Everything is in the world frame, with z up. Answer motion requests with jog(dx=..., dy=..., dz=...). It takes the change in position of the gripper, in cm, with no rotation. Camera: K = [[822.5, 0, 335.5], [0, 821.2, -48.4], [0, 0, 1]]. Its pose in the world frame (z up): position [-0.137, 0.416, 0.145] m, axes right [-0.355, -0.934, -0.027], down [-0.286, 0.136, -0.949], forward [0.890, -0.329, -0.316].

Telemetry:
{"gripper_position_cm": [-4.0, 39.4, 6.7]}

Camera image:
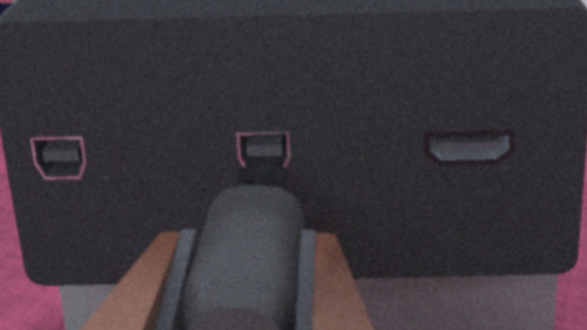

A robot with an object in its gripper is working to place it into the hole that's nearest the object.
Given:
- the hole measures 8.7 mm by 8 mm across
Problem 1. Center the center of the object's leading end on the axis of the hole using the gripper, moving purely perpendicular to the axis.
jog(dx=0.0, dy=0.1, dz=0.0)
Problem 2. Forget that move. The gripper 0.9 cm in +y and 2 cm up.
jog(dx=0.0, dy=0.9, dz=2.0)
